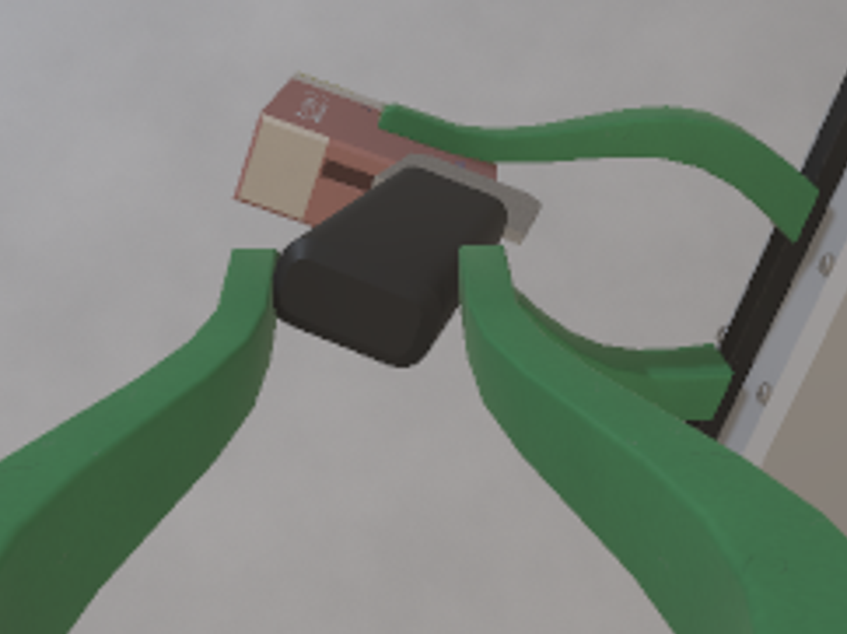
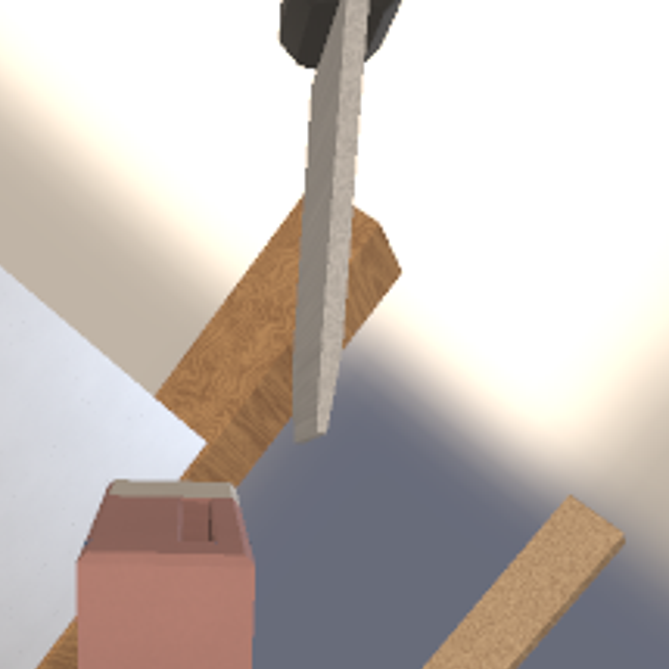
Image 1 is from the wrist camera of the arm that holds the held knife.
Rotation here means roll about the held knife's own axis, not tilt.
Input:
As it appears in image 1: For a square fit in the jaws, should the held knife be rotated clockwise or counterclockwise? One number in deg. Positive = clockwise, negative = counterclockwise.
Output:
-20
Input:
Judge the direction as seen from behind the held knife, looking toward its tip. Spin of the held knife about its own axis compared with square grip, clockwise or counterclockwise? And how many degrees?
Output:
20 deg clockwise
